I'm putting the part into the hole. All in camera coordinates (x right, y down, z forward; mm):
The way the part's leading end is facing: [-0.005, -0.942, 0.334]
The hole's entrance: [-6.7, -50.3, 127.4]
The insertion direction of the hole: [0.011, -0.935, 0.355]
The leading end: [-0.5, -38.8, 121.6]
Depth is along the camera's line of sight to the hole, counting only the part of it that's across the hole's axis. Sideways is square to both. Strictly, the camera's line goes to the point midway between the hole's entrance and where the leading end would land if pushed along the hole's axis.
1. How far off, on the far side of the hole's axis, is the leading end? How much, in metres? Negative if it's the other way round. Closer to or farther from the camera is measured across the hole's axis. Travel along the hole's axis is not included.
-0.0016

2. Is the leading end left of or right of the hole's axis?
right

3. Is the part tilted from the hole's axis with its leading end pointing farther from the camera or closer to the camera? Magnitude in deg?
closer, 1°

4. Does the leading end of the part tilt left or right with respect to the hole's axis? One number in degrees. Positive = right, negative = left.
-1
